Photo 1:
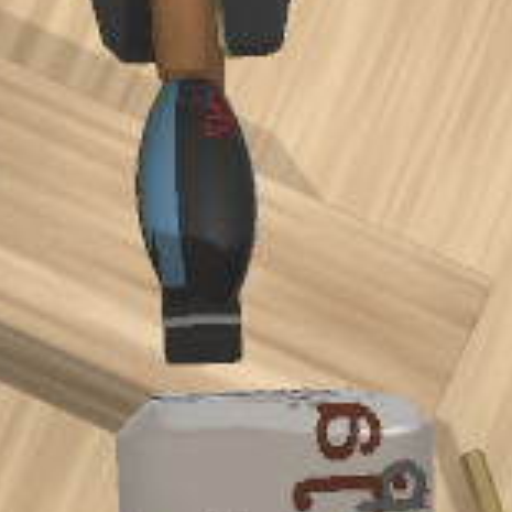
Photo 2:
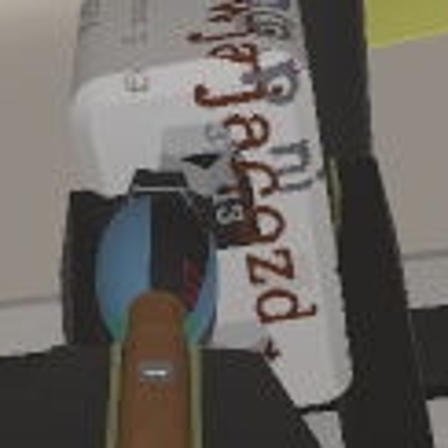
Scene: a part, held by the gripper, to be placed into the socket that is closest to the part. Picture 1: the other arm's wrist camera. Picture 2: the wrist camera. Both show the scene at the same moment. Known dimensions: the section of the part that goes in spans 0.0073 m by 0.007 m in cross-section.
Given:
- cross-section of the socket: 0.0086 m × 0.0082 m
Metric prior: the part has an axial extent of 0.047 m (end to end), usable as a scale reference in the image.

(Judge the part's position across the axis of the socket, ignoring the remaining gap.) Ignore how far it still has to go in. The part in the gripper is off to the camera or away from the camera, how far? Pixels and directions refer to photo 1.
To the camera, 2 mm.
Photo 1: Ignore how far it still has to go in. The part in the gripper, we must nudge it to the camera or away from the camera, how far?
Away from the camera, 2 mm.
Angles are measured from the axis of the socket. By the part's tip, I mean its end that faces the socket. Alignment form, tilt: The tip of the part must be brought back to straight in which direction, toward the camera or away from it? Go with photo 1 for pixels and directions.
The tip must be brought back 2° away from the camera.
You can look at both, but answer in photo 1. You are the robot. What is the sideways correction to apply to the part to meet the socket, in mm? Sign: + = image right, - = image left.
+4 mm
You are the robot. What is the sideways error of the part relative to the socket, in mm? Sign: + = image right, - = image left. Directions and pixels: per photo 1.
-4 mm
